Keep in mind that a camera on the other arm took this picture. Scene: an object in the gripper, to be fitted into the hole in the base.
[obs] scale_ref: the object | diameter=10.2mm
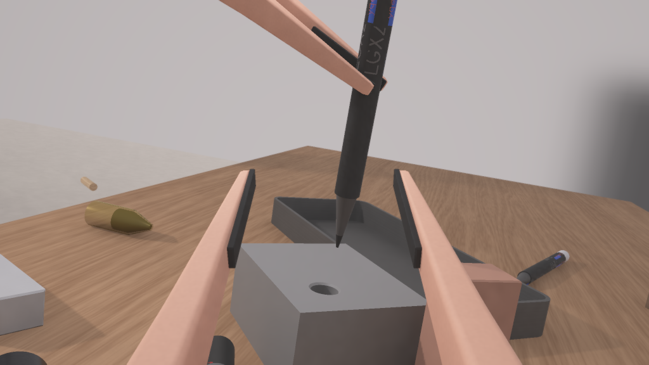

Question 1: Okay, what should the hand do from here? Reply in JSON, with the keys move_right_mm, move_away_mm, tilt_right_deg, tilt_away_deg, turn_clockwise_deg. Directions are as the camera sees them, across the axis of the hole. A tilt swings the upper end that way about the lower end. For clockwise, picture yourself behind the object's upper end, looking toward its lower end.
{"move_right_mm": -2.5, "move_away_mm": 1.0, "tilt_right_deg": -1, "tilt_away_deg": 11, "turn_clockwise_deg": 0}
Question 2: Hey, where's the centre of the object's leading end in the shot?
(337, 247)
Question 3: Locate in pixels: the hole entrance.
(324, 288)
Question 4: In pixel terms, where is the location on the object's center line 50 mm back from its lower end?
(358, 132)
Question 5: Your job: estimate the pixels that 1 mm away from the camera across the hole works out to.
0.9
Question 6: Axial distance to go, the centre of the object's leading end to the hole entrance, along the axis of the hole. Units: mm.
19.0 mm
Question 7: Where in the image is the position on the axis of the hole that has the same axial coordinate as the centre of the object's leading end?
(331, 245)
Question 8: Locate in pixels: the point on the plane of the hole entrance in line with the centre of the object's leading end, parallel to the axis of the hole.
(330, 290)
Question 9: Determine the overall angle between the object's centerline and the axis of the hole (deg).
11 degrees
